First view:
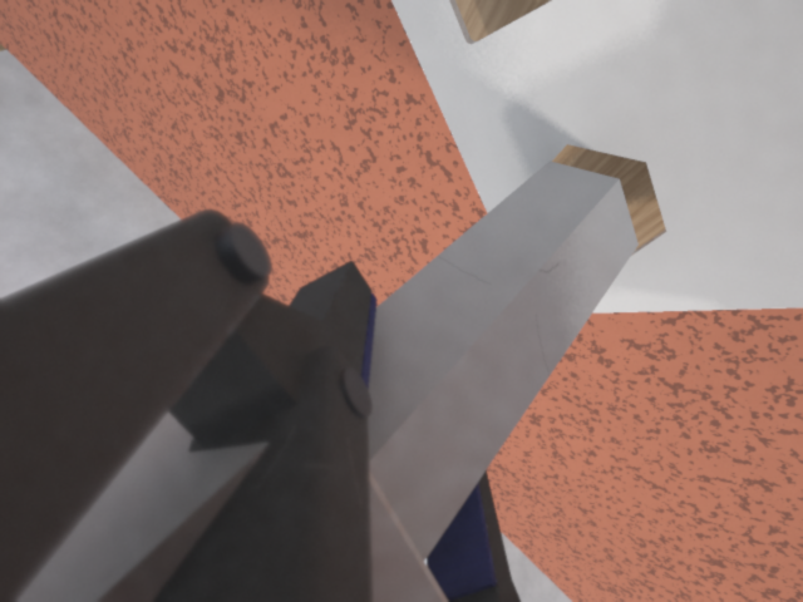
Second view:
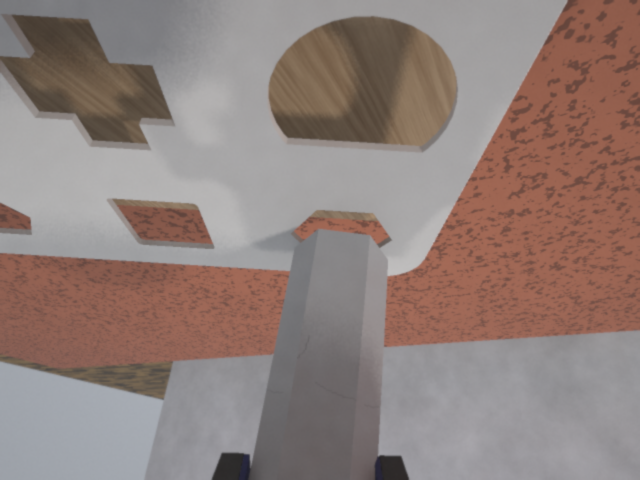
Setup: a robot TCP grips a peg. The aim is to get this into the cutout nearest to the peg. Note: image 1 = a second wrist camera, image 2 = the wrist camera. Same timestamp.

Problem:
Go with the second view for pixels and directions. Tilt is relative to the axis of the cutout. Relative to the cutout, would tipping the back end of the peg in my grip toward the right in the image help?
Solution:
Yes
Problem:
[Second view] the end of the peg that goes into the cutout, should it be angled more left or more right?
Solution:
left
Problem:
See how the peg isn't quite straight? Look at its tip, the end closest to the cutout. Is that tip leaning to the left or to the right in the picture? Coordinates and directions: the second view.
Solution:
Right
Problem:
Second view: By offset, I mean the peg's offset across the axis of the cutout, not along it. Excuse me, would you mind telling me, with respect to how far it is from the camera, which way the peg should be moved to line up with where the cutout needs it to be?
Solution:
Nearer the camera
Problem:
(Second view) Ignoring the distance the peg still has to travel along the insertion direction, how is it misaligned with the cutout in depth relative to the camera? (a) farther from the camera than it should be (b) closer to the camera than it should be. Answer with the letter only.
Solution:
a
